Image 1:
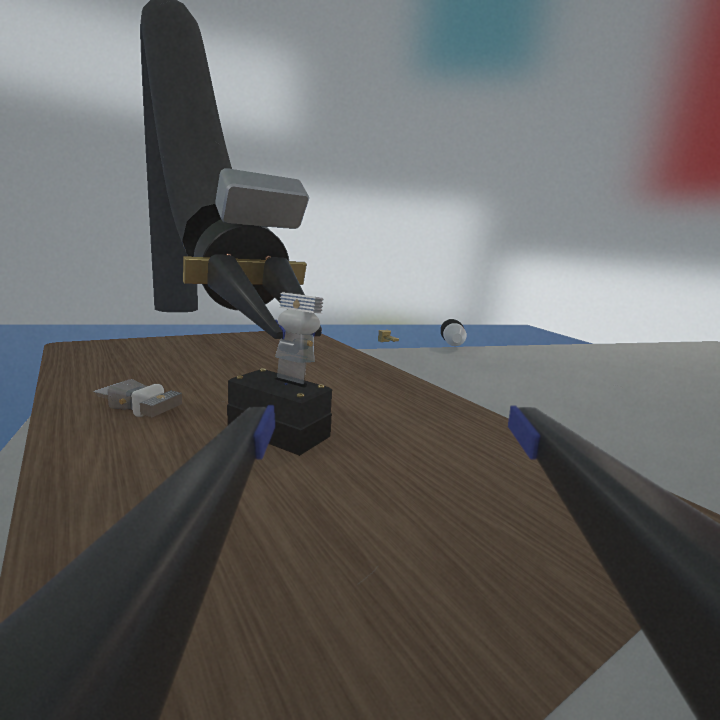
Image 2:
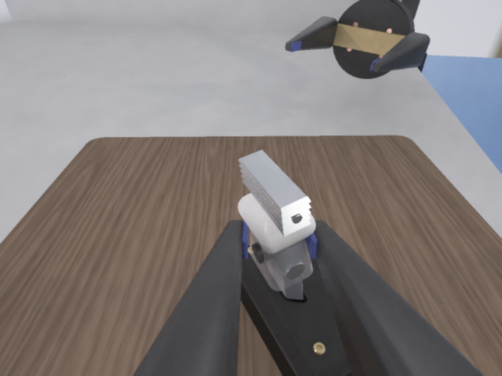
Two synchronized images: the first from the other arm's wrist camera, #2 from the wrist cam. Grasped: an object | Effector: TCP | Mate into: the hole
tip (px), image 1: (292, 380)
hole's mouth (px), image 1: (292, 381)
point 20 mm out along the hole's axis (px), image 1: (293, 353)
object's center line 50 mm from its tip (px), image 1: (300, 307)
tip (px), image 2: (282, 280)
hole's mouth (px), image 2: (282, 280)
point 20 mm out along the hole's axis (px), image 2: (285, 247)
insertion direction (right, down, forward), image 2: [0.00, 0.81, 0.58]
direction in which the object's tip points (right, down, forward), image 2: [0.13, 0.75, 0.65]
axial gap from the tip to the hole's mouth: 0.8 mm
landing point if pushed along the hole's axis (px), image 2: (282, 281)
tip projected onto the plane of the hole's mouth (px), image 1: (292, 381)

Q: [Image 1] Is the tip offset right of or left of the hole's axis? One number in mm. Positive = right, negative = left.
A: -0.1

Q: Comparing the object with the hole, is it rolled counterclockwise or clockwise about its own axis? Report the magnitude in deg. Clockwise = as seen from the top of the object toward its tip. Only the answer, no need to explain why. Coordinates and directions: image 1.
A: clockwise, 2 degrees

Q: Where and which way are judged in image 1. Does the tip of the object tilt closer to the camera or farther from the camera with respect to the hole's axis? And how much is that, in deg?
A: closer, 8 degrees

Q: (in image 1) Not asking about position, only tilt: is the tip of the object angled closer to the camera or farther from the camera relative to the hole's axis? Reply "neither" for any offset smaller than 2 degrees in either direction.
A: closer

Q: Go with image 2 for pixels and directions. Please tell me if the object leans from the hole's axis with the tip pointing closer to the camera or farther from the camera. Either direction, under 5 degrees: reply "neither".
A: farther

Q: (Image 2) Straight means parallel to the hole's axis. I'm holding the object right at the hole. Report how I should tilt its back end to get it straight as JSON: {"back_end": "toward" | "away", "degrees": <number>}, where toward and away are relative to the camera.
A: {"back_end": "away", "degrees": 6}
